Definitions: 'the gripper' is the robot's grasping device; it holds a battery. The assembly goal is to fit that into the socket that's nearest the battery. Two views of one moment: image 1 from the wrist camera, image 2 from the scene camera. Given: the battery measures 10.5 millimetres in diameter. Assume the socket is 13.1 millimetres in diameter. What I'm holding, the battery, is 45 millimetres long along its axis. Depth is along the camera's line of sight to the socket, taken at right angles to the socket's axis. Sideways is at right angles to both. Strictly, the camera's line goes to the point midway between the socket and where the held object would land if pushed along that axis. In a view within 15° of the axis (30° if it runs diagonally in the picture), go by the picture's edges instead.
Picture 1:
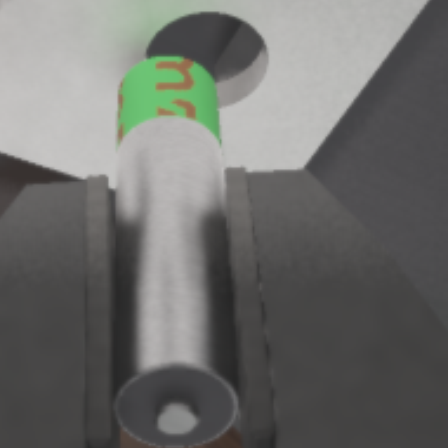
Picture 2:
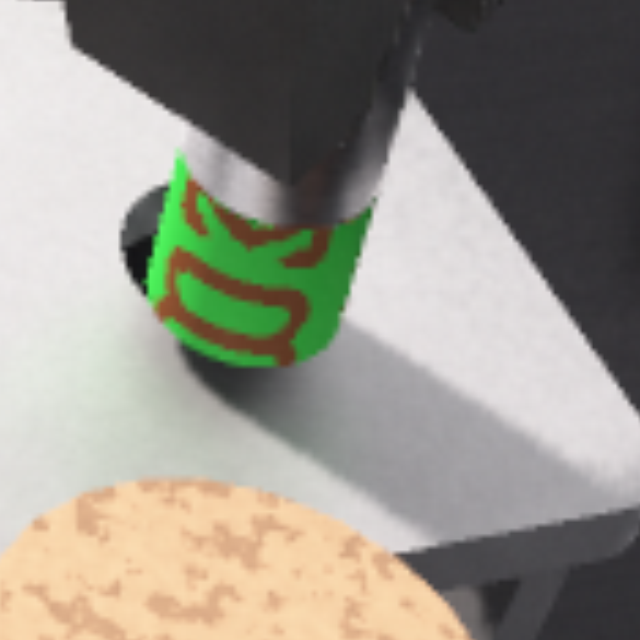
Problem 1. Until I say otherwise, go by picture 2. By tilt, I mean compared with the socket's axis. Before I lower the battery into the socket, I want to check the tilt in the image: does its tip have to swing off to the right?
No

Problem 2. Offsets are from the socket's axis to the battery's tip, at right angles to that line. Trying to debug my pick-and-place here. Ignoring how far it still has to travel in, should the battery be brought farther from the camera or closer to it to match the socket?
Farther
